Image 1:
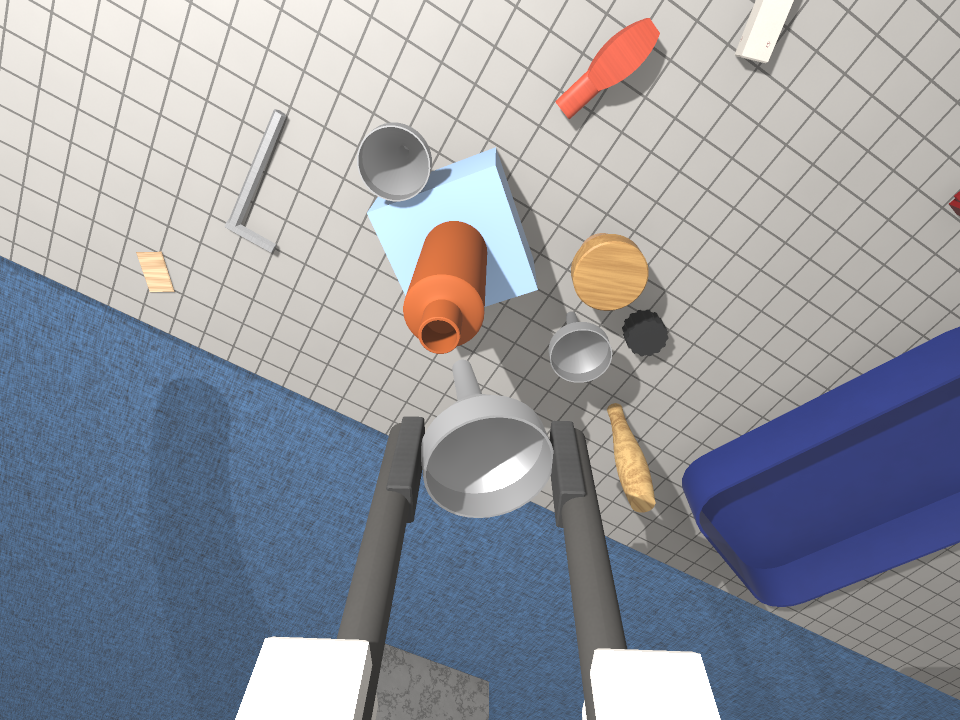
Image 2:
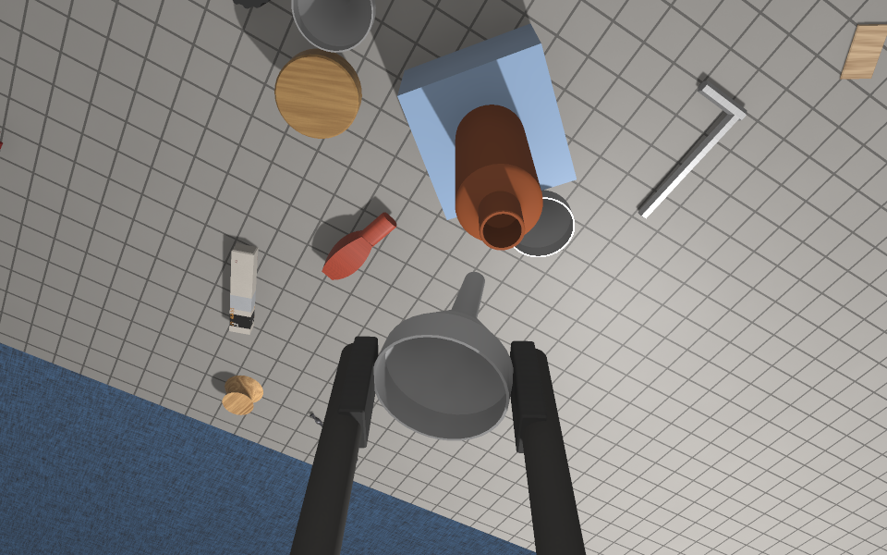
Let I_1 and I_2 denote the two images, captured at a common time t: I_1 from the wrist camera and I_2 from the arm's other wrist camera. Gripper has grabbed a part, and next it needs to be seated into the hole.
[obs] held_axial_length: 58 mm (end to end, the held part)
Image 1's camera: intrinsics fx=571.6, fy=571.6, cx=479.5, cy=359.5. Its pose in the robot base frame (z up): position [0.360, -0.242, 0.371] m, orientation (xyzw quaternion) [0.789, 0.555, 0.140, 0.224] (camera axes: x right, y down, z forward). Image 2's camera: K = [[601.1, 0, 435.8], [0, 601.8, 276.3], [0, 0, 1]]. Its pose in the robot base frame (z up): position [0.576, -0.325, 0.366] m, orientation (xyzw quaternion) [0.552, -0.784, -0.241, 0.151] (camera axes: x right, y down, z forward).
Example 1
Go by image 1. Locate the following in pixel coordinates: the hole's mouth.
(439, 336)
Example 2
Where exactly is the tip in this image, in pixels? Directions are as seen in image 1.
(461, 368)
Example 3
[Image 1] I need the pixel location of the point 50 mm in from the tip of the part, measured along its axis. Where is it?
(485, 452)
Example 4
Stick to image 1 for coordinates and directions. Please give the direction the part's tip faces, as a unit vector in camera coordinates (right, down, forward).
[-0.17, -0.50, 0.85]
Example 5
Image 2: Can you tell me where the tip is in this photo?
(474, 280)
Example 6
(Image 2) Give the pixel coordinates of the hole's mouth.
(502, 231)
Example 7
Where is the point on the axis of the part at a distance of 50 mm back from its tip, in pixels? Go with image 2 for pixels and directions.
(445, 372)
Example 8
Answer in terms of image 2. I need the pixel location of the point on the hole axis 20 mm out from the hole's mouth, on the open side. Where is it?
(505, 257)
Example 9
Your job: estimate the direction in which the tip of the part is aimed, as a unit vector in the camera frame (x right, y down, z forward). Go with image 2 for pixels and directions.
[0.23, -0.53, 0.82]
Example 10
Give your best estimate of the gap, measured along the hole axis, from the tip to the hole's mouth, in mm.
31 mm
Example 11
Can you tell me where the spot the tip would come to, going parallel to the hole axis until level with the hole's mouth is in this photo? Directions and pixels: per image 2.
(472, 237)
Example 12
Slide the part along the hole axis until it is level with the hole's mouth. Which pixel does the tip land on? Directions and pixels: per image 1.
(465, 329)
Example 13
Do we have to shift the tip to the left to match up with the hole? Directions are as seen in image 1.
yes
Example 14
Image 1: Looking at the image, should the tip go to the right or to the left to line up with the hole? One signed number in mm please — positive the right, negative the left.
-11
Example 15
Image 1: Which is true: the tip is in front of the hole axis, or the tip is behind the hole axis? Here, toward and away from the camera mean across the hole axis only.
in front
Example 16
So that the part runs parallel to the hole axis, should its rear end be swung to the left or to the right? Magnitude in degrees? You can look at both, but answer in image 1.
left, 11°
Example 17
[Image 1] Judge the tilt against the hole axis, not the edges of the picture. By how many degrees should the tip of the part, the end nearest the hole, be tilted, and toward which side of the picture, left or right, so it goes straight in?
11° to the right
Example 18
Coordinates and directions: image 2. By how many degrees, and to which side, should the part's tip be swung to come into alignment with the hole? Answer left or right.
11 degrees, left
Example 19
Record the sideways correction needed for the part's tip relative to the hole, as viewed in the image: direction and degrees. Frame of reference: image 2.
Left, 11°
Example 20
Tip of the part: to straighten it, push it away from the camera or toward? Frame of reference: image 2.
Toward
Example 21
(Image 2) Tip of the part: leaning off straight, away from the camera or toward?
Away
